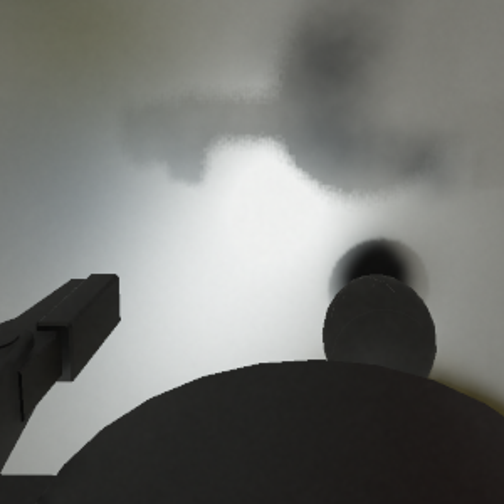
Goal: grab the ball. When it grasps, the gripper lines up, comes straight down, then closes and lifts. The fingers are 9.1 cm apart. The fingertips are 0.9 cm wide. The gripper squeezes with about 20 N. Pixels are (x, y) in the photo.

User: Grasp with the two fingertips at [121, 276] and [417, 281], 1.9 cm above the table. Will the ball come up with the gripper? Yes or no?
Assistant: No
